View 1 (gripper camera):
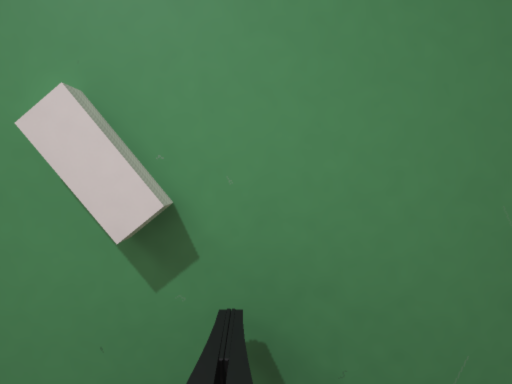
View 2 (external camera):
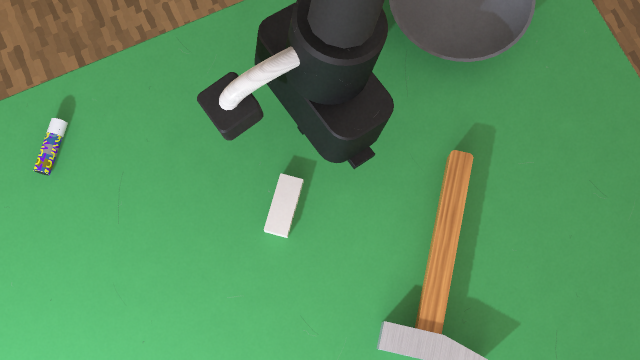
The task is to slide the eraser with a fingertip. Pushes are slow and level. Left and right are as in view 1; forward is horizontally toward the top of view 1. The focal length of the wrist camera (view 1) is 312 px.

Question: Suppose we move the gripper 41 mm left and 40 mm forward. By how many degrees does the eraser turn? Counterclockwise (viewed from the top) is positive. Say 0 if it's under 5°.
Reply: -9

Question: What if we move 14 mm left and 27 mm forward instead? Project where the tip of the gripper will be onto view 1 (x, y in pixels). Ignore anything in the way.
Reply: (190, 253)
